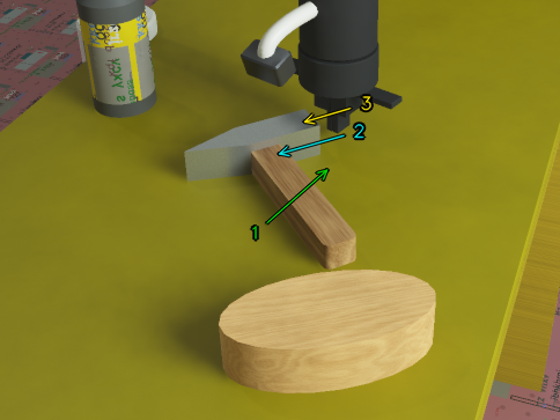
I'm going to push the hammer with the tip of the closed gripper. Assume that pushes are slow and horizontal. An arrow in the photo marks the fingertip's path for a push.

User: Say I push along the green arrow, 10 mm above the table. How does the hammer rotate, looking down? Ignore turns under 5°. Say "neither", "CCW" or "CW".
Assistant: CCW
